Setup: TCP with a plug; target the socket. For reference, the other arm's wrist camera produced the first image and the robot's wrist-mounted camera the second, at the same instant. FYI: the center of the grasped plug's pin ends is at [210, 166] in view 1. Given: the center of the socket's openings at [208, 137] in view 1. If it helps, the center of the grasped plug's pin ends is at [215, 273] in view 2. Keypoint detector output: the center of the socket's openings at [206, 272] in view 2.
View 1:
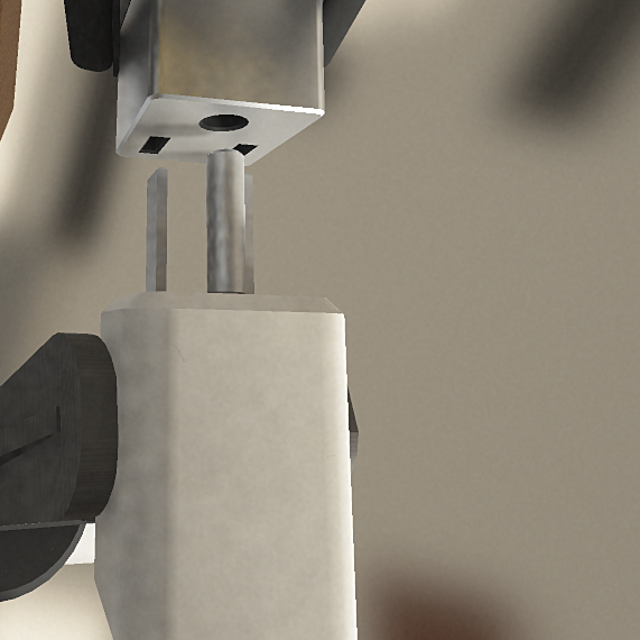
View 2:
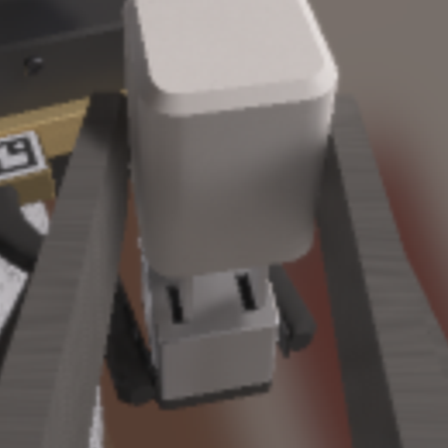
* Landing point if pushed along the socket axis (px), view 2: [215, 283]
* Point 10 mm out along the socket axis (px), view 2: [207, 239]
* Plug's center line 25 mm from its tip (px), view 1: [210, 348]
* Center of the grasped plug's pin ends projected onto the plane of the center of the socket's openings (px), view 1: [210, 144]
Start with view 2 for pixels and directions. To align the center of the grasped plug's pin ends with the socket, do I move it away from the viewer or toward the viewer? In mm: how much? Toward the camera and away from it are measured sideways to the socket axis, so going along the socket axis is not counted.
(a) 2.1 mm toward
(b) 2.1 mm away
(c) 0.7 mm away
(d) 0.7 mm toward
b
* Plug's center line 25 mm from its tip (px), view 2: [219, 181]
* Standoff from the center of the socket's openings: 3.2 mm
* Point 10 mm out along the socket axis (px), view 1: [207, 210]
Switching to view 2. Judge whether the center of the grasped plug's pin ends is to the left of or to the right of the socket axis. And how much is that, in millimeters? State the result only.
Right, 1.6 mm
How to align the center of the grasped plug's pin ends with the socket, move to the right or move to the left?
Left
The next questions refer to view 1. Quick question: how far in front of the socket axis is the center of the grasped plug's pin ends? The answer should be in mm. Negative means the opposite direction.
-2.6
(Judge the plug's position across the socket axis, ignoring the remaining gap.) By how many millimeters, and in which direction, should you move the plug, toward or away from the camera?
2.6 mm toward the camera
